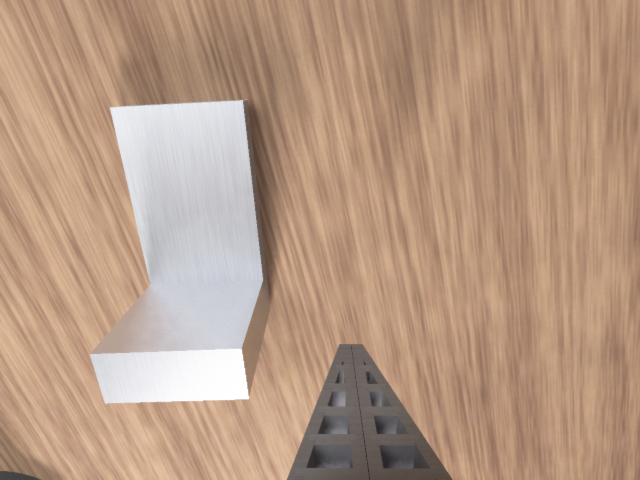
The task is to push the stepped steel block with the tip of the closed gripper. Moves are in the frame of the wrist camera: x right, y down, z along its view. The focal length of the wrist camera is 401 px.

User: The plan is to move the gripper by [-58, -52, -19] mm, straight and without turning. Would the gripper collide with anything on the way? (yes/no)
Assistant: no

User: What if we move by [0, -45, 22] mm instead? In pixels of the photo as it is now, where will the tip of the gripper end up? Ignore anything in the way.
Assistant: [346, 234]

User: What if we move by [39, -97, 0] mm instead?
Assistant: [453, 97]

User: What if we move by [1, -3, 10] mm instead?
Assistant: [351, 335]
